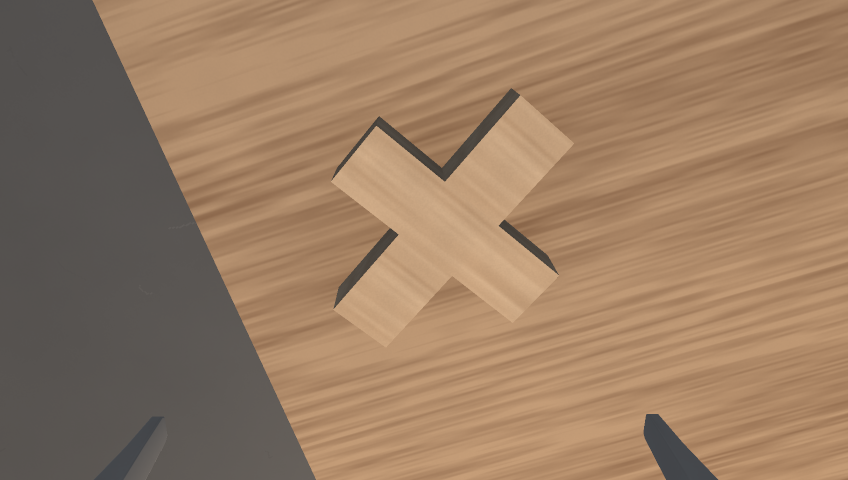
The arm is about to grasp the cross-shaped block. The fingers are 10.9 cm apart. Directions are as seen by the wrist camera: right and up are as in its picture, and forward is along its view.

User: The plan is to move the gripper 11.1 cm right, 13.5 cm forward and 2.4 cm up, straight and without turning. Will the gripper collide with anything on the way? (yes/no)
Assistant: yes

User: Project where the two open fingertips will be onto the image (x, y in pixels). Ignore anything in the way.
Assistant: (545, 282) and (790, 282)

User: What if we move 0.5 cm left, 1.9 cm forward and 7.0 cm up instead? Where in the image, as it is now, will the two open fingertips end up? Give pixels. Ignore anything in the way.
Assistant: (177, 130) and (601, 132)

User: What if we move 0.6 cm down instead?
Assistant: (166, 454) and (644, 451)

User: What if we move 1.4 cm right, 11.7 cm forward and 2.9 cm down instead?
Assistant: (315, 413) and (580, 412)
